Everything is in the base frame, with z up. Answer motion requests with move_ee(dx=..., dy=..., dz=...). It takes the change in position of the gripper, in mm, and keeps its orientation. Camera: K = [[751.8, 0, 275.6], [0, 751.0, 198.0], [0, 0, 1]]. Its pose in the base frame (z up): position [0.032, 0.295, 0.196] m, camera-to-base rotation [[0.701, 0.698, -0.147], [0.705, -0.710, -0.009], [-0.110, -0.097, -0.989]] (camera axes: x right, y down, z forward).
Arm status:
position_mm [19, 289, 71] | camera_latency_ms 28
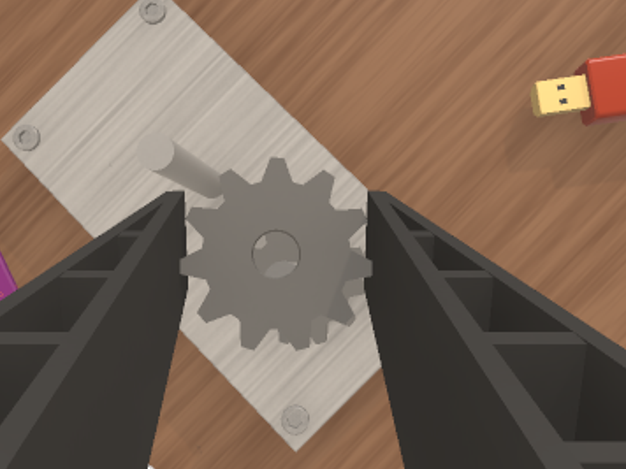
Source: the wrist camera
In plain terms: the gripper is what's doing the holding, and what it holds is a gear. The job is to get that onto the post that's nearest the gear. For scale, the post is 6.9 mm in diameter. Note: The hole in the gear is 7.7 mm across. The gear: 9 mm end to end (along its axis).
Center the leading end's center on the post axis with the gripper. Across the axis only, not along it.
move_ee(dx=4, dy=-3, dz=0)
